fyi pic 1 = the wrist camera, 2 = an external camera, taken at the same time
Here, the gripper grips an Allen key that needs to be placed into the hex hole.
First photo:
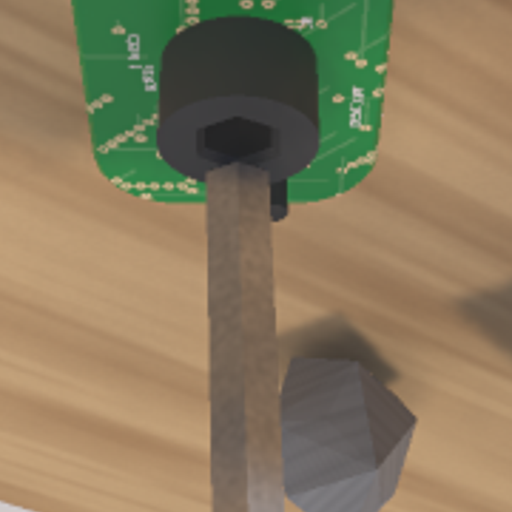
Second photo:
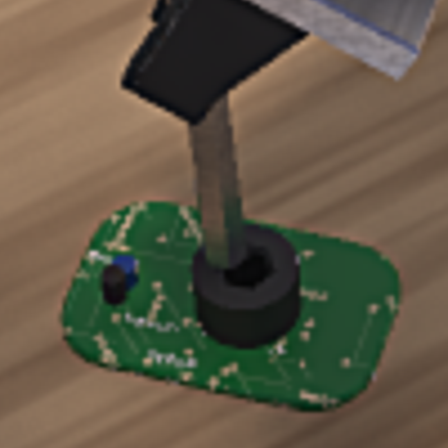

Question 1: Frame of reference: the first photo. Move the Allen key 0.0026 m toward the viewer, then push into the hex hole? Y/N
No. Tilt the Allen key's tail end 2° to the left, pivoting on its leading end. Then make that move, and push it straight in.
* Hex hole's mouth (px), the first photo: [238, 143]
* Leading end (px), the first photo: [237, 177]
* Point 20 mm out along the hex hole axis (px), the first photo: [236, 354]
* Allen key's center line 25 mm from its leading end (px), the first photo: [246, 452]
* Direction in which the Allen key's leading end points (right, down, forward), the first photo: [-0.04, -0.77, 0.63]
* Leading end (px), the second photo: [226, 253]
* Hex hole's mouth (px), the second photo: [245, 266]
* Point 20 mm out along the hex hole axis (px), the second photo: [236, 169]
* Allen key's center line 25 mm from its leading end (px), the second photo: [210, 135]
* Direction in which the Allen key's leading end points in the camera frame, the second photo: [0.03, 0.70, 0.71]
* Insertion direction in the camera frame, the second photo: [0.01, 0.73, 0.69]
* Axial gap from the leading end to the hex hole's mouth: 0.0019 m
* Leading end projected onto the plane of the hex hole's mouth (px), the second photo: [226, 261]
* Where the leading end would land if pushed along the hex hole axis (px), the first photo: [237, 159]
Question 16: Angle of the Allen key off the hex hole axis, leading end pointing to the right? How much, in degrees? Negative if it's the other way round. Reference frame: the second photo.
1
